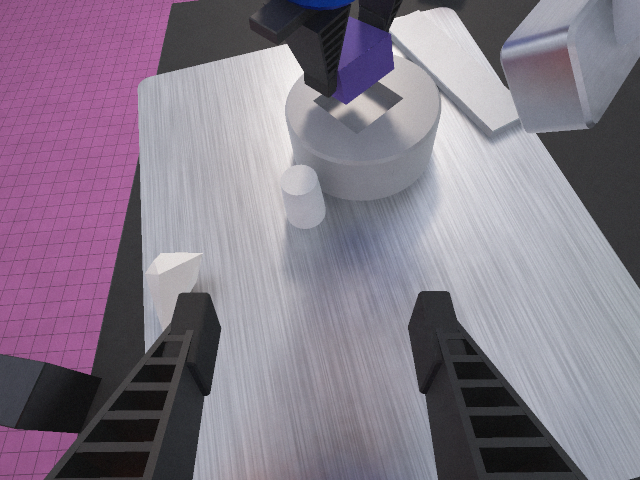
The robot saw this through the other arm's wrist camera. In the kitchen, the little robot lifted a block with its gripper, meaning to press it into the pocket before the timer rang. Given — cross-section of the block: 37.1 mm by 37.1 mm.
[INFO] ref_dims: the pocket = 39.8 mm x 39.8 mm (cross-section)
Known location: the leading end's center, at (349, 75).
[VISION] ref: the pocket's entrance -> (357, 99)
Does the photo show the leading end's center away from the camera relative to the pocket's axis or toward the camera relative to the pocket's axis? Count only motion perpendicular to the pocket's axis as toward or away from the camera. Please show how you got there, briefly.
Leading end at (349, 75), pocket at (357, 99)
Gap along the axis ≈ 15.5 mm
Pushed straight in, it lands at (350, 95)
Its miss has a component of 4.1 px away from the camera
Scale that way ≈ 1.16 px/mm
Offset = 4.1 / 1.16 = 3.5 mm
Answer: Away

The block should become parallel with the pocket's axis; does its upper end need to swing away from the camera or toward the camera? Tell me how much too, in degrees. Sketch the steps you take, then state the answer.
If it were straight, the block would be seen about 50° from end-on
It's seen about 55° from end-on
Its upper end leans 55 - 50 = 5° away from the camera, so its leading end points toward the camera
Answer: 5° toward

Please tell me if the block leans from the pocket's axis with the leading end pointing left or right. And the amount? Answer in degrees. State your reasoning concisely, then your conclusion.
Leading end at (349, 75)
10 mm back along its center line: (346, 60)
If it were straight, that would be at (349, 61)
The difference has a component of 2.6 px left
At about 1.76 px/mm, that's 2.6 / 1.76 = 1.5 mm
Its upper end leans asin(1.5 / 10) = 9° that way, so its leading end points right
Answer: 9° right

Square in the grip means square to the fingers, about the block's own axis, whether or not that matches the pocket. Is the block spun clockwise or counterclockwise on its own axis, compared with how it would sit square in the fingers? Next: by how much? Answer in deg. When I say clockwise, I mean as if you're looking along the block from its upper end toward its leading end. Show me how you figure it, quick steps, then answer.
Across its leading end, its midline runs from (325, 92) to (372, 58)
Square in the fingers, that would run from (330, 95) to (367, 56)
So it's rolled about 12° clockwise
Answer: 12° clockwise

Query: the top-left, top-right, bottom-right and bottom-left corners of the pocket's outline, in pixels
(312, 100), (358, 68), (403, 98), (356, 134)

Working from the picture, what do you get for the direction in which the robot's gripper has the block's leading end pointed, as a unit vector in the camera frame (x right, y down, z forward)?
[0.23, 0.53, 0.81]
